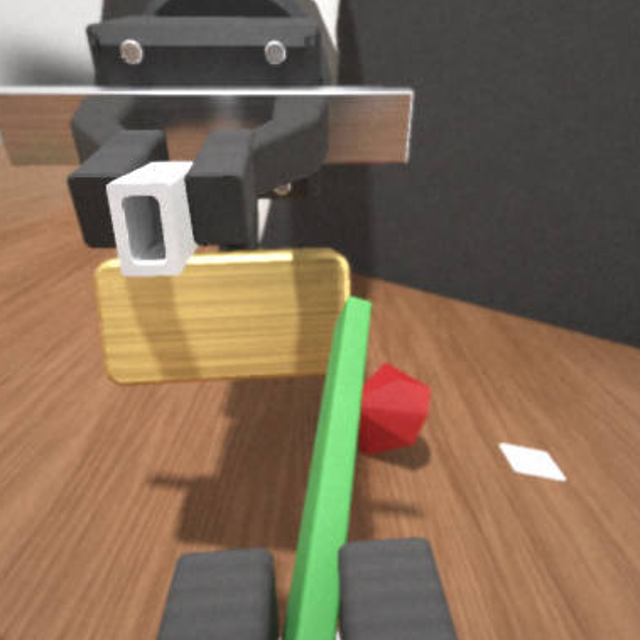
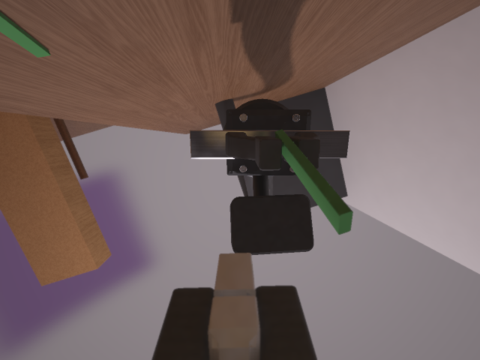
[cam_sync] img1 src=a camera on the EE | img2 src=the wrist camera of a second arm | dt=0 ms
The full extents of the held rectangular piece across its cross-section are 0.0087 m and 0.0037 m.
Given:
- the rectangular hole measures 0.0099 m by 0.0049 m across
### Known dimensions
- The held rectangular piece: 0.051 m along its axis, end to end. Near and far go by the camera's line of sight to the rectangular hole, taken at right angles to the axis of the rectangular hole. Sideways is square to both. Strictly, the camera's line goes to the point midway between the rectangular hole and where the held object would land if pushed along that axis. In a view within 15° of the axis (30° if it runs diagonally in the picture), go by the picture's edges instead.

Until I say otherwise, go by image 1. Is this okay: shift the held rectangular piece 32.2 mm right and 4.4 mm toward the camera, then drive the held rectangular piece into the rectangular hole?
No. That move goes the wrong way. Tilt the held rectangular piece's rear end 4° right and 26° toward the camera, pivoting on its tip. Twist it 16° counterclockwise, as seen from its rear end. Shift the held rectangular piece 32.2 mm left and 4.4 mm toward the camera. Then push it straight in.

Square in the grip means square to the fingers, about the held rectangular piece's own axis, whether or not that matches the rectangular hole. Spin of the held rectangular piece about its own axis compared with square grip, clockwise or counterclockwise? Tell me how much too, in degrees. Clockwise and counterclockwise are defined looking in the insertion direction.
14° clockwise

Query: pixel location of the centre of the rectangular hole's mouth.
[144, 231]

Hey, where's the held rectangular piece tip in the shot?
[352, 317]

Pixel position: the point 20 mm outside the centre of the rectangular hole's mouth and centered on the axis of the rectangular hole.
[91, 279]

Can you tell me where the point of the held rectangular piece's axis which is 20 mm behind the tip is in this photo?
[335, 435]

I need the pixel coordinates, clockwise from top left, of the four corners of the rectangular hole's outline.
[121, 196], [157, 195], [167, 263], [132, 264]

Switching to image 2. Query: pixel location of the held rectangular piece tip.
[345, 223]

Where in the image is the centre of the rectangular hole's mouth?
[235, 275]

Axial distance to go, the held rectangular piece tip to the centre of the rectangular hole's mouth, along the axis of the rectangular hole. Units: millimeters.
2.1 mm

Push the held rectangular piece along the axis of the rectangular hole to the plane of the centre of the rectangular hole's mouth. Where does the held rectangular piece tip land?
[349, 227]

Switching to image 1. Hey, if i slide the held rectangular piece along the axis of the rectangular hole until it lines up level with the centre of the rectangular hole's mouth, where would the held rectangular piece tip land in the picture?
[350, 311]

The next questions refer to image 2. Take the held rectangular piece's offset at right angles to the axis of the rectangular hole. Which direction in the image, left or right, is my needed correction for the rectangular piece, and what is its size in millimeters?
Left, 32.5 mm

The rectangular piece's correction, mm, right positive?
-32.5 mm
